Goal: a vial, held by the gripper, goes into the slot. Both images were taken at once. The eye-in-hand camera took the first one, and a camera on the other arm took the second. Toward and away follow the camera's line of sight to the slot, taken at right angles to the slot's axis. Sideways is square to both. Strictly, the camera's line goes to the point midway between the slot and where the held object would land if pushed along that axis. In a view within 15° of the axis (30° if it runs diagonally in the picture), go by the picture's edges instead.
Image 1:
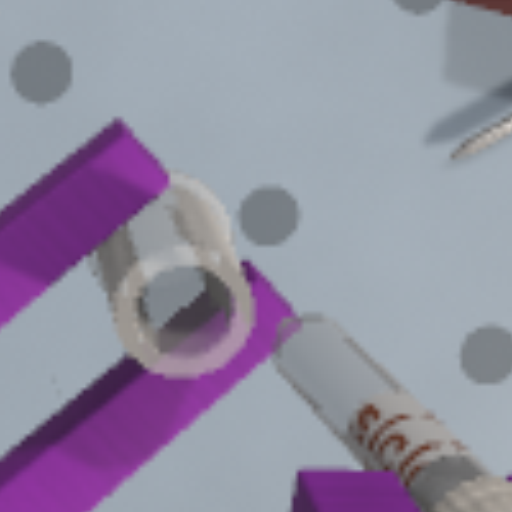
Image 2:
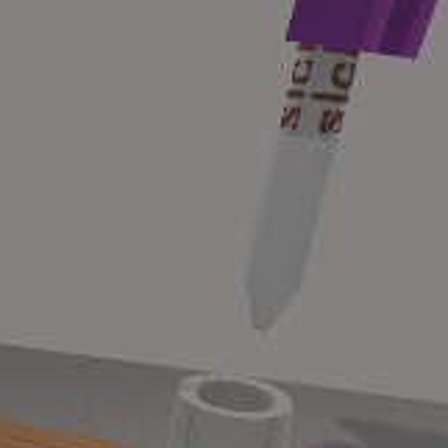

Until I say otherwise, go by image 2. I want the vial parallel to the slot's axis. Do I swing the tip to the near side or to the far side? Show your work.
If it were straight, the vial would be seen about 71° from end-on
It's seen about 80° from end-on
Its tail end leans 80 - 71 = 9° to the far side, so its tip points to the near side
Answer: far side
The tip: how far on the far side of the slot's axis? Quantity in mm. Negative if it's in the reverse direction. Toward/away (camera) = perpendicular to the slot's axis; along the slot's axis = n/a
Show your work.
Image 2: tip at (260, 328), slot at (233, 395)
Image 1: tip at (287, 326), slot at (183, 312)
Let g be the gap along the axis, d the offset away from image 2's camera, and s the offset to the right in image 2
s ≈ 2.1 mm
In image 2 it looks 11.0 mm out along the axis: 0.92 g + 0.38 d = 11.0
In image 1 it looks 10.3 mm across the axis (right is positive): 1.0 d - 0.07 s = 10.3
Solving: g = 7.6 mm, d = 10.4 mm
Answer: +10.4
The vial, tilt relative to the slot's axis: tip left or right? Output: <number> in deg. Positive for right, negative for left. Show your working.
Tip at (260, 328)
30 mm back along its center line: (307, 134)
If it were straight, that would be at (294, 135)
The difference has a component of 13.1 px right
At about 7.55 px/mm, that's 13.1 / 7.55 = 1.7 mm
Its tail end leans asin(1.7 / 30) = 3° that way, so its tip points left
Answer: -3
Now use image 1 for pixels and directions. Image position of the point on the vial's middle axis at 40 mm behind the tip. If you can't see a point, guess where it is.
(430, 475)
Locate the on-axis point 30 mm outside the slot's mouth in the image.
(218, 408)
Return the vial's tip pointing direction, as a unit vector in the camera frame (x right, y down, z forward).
[-0.07, -0.31, 0.95]
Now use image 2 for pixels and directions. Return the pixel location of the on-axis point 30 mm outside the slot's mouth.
(267, 200)
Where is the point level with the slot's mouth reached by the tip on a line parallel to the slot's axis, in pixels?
(252, 372)
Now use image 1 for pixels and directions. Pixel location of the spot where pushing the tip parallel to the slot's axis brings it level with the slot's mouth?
(276, 304)
